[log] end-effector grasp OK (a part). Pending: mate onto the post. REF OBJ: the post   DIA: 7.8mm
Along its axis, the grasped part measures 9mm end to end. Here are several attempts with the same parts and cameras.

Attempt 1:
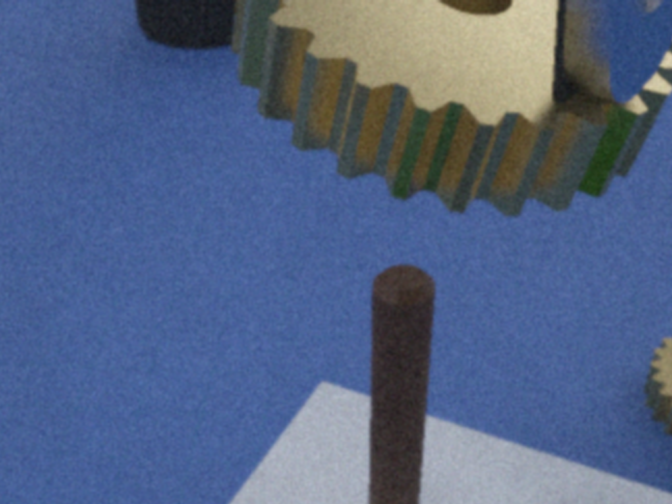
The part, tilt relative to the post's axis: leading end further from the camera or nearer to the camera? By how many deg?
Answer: further, 5.2 degrees
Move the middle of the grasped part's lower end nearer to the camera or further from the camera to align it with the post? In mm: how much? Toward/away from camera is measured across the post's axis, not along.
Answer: nearer, 2 mm
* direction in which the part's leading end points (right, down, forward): [-0.17, 0.57, 0.80]

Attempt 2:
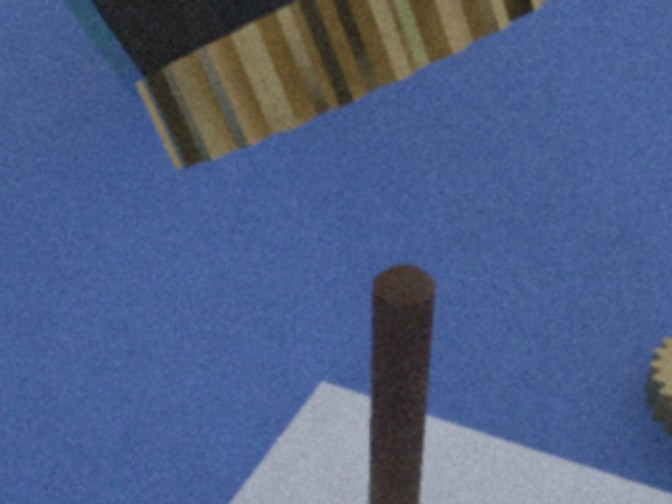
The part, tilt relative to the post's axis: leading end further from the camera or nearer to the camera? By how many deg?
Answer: nearer, 21.0 degrees
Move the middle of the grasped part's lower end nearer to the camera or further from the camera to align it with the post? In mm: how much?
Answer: nearer, 4 mm
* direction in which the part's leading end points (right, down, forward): [0.40, 0.83, 0.40]

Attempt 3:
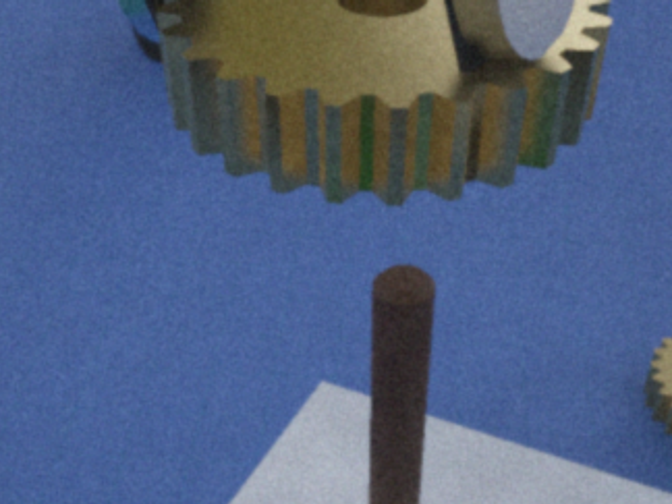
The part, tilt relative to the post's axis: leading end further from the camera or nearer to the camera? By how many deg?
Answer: further, 0.5 degrees
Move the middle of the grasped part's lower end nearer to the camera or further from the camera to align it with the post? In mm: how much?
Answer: nearer, 1 mm
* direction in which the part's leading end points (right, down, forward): [0.01, 0.66, 0.75]

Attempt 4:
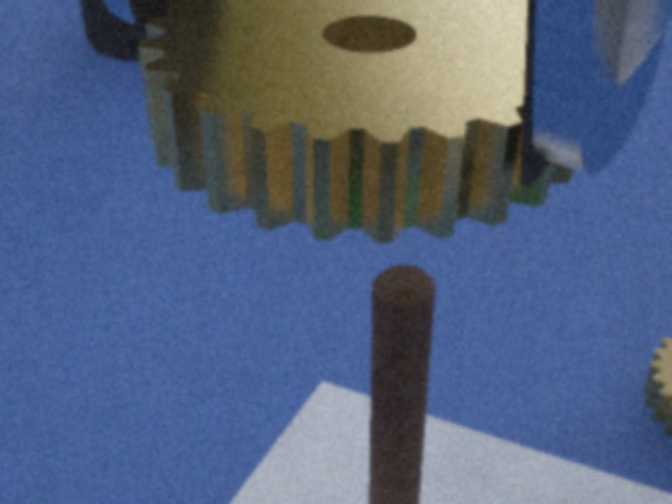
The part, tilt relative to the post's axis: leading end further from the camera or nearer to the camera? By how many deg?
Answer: nearer, 2.1 degrees
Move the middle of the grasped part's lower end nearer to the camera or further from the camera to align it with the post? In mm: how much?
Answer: further, 4 mm
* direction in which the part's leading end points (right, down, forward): [0.00, 0.69, 0.72]

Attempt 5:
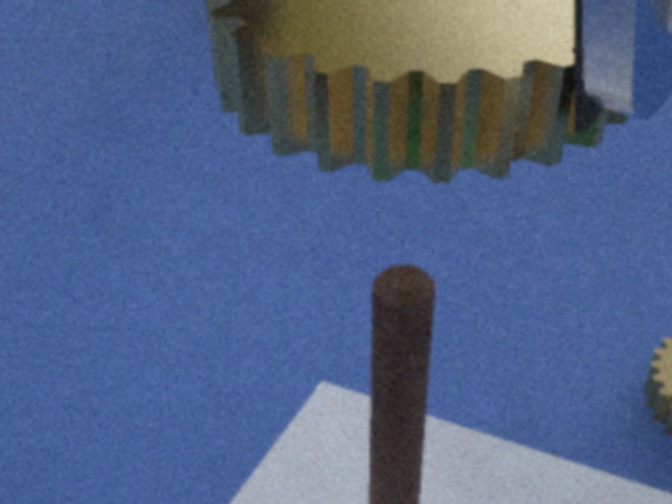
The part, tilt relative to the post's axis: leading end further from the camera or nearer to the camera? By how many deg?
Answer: further, 0.1 degrees
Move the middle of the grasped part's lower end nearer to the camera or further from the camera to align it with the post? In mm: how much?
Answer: nearer, 2 mm
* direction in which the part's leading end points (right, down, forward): [0.03, 0.67, 0.74]

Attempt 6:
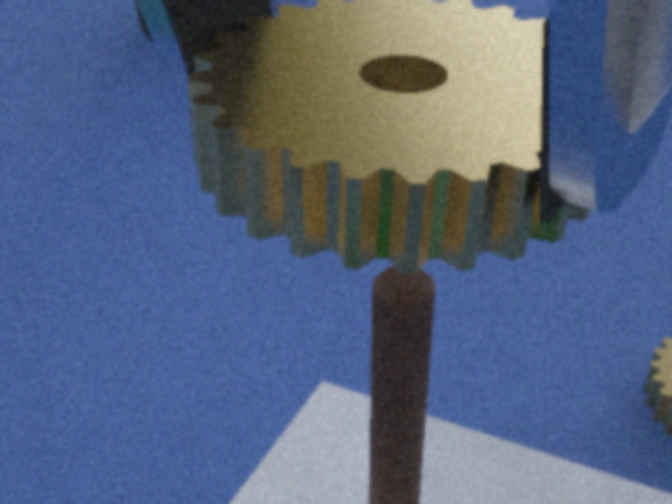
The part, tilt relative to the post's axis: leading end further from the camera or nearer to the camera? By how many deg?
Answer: nearer, 1.7 degrees
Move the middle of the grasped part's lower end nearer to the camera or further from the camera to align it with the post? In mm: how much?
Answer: further, 1 mm
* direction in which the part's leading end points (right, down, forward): [-0.01, 0.69, 0.73]

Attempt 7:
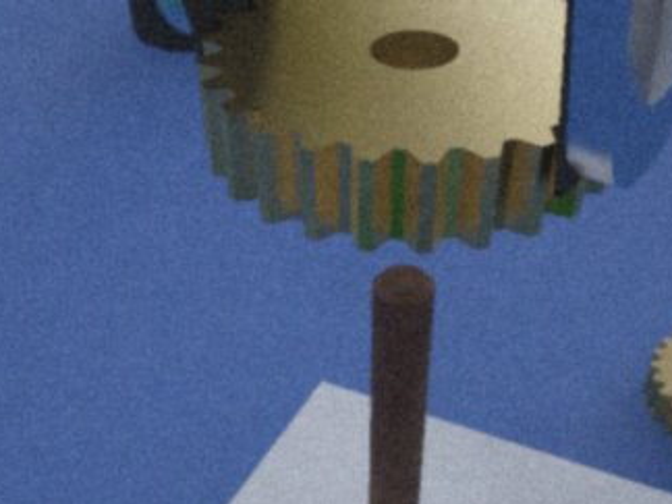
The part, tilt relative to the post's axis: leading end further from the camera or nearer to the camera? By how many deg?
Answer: 0.0 degrees
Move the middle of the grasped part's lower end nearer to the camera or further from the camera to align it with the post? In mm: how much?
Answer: 0 mm
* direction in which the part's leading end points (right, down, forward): [0.03, 0.67, 0.74]
